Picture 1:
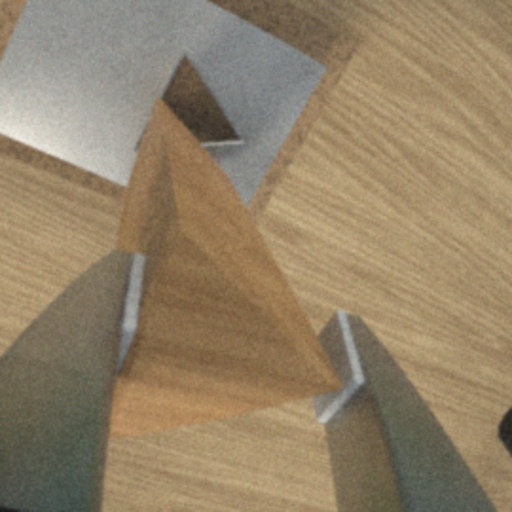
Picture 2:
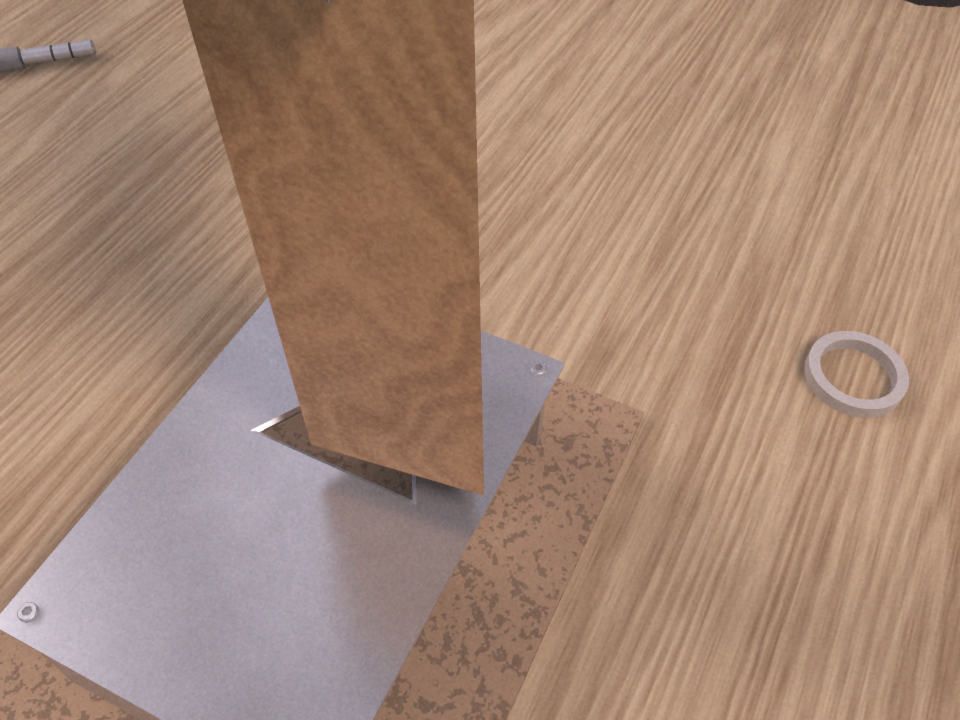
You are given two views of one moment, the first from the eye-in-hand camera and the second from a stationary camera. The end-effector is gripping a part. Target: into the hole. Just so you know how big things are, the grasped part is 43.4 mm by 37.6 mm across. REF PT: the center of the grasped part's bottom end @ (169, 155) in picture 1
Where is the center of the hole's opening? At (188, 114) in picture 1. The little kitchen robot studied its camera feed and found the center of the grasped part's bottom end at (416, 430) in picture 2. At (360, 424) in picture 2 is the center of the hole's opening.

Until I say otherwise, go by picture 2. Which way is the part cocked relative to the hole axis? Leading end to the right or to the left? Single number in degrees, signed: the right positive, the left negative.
2
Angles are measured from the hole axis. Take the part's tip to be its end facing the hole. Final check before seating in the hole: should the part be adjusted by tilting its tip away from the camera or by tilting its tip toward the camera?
It should be adjusted by tilting its tip 2° away from the camera.
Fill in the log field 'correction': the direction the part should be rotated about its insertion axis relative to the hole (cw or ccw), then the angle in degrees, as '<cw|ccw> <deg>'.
cw 7
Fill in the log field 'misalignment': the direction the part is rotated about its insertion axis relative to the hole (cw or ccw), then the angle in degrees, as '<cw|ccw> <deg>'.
ccw 7
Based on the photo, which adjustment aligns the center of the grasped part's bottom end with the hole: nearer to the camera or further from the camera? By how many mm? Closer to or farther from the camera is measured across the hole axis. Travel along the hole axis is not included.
9.9 mm further
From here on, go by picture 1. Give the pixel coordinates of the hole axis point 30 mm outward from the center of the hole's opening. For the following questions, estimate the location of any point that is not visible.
(192, 129)
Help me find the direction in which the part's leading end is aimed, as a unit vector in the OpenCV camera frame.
[-0.18, -0.42, 0.89]
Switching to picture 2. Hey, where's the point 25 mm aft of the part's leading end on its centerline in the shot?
(408, 365)
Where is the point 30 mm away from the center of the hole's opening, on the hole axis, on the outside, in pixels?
(348, 352)
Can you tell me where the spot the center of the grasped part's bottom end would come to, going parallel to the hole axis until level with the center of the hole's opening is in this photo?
(417, 451)
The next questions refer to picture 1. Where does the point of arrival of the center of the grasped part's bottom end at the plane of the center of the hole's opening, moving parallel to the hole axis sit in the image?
(168, 149)
